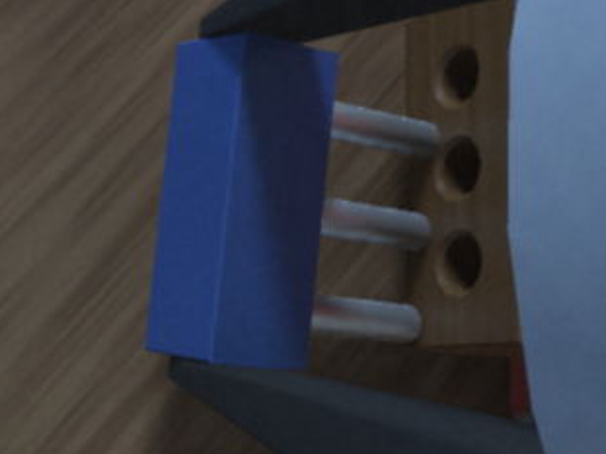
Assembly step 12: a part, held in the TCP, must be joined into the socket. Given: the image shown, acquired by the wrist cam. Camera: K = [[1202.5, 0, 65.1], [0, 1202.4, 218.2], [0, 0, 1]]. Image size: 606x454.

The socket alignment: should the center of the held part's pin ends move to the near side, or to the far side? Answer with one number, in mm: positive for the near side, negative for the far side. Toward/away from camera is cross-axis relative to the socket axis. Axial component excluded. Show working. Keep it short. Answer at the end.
Leading end at (416, 232), socket at (457, 168)
Gap along the axis ≈ 0.7 mm
Pushed straight in, it lands at (420, 232)
Its miss has a component of 26.2 px to the far side
Scale that way ≈ 5.18 px/mm
Offset = 26.2 / 5.18 = 5.1 mm
Answer: 5.1

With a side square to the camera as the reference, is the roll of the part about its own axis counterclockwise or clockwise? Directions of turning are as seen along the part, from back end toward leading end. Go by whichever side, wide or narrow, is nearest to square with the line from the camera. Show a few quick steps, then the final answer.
Across its leading end, its midline runs from (405, 340) to (427, 124)
Square to the camera, that would run from (397, 339) to (435, 124)
So it's rolled about 6° counterclockwise
Answer: Counterclockwise

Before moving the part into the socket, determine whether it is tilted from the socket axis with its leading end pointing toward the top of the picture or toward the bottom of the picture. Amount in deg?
2 degrees down

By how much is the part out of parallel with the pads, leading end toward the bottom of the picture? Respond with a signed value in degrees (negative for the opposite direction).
1

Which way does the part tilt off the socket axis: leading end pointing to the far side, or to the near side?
Far side

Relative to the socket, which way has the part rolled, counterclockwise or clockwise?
Clockwise

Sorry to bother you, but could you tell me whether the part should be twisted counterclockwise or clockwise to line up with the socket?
Counterclockwise
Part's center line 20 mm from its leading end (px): (299, 213)
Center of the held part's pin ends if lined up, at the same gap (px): (452, 167)
